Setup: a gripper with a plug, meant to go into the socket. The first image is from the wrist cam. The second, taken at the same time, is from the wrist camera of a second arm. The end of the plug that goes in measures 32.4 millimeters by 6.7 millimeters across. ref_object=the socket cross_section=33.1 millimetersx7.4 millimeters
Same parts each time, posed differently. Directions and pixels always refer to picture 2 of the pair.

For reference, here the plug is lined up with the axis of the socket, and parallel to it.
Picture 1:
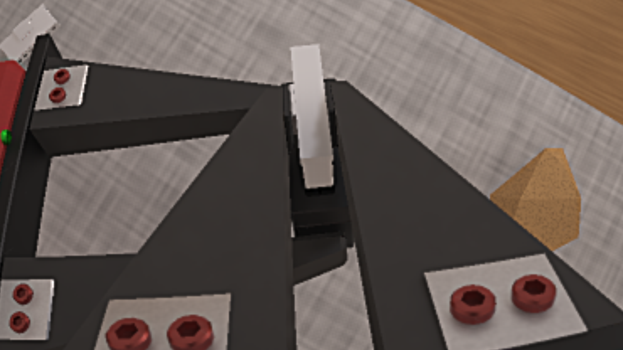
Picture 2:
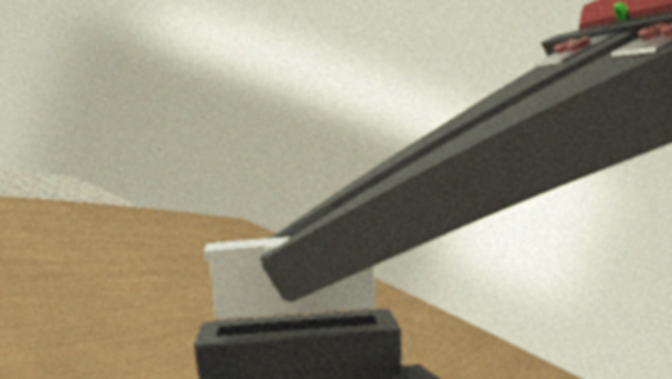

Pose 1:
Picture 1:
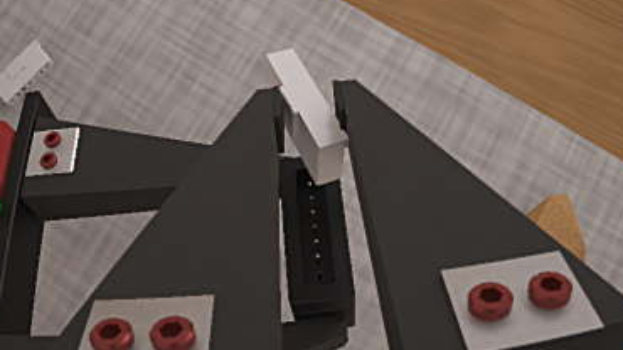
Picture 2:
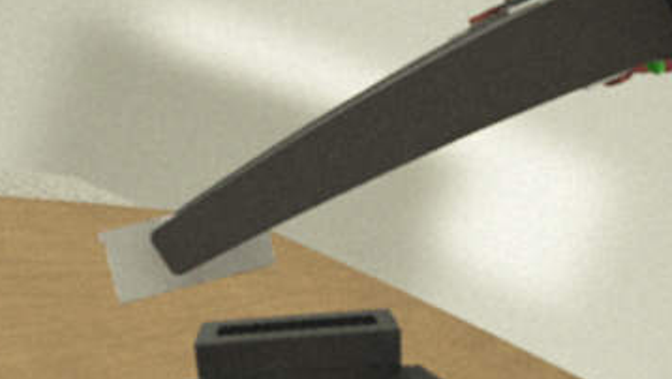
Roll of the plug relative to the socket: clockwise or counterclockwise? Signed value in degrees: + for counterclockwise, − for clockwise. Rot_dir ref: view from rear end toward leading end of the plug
18
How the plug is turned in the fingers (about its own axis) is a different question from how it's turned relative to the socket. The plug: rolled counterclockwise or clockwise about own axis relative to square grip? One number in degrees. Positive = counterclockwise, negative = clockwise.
19
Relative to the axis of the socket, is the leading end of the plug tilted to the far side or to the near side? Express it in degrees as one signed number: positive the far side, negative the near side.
-7

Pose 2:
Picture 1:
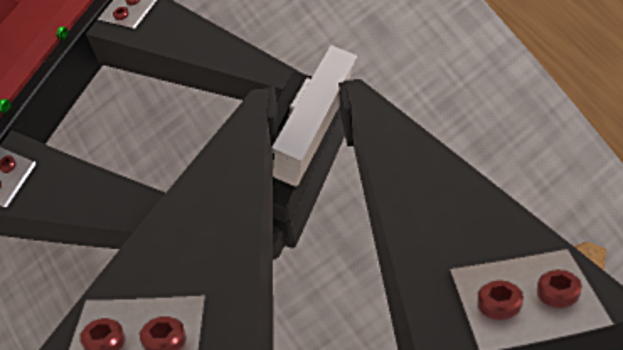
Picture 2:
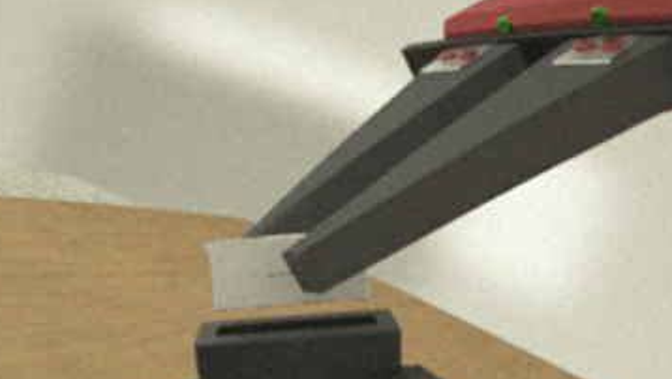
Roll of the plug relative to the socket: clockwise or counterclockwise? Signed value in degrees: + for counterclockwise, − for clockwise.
-2
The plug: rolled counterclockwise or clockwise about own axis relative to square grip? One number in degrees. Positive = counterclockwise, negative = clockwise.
-29
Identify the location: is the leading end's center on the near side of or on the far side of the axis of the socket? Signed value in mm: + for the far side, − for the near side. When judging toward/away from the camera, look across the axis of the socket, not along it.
6.0
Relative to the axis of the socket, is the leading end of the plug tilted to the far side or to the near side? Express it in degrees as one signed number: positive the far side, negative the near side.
-10

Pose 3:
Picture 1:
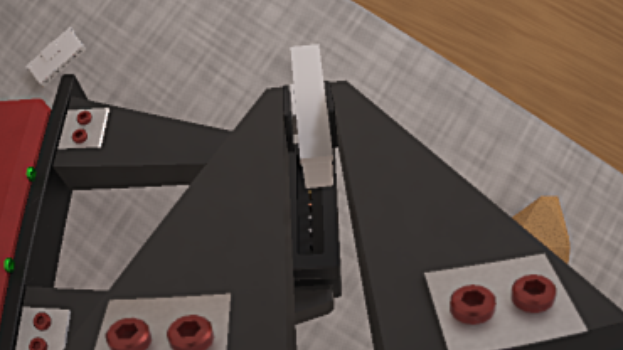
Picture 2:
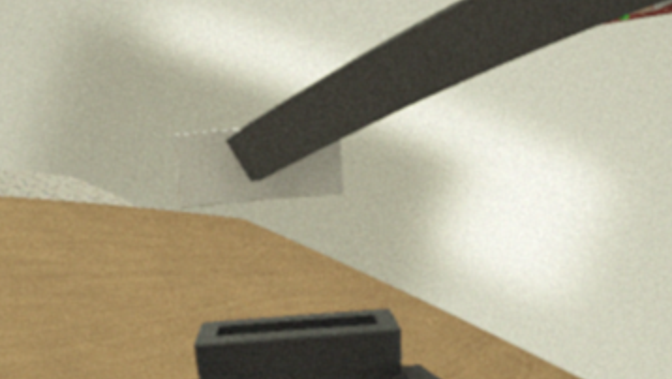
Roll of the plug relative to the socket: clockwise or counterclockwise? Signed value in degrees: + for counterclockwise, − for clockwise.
4
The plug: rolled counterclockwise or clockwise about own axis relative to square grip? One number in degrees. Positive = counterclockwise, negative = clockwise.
0
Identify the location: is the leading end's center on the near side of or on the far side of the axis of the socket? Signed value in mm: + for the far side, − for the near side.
2.9
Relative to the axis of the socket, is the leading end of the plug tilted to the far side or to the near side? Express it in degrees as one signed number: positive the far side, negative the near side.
0

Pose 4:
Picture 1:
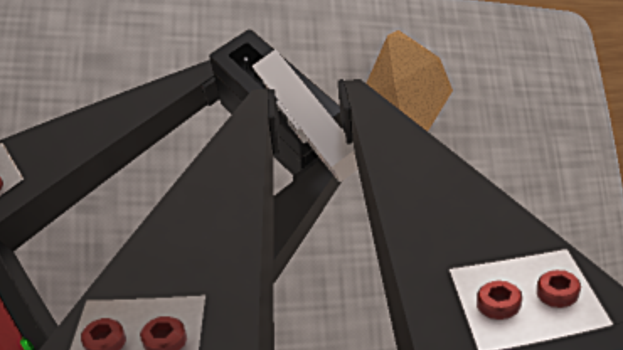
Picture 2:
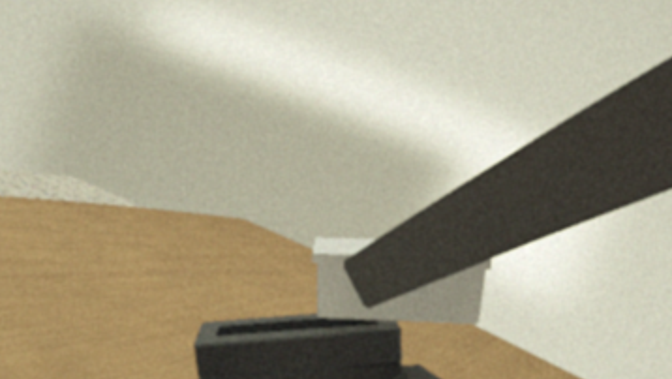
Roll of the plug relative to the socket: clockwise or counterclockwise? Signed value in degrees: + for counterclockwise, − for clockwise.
-8
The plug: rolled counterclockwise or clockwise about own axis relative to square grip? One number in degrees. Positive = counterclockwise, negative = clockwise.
30
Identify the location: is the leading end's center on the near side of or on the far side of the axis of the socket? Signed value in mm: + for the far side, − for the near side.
-1.7
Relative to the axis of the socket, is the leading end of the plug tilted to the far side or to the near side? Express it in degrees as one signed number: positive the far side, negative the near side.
14
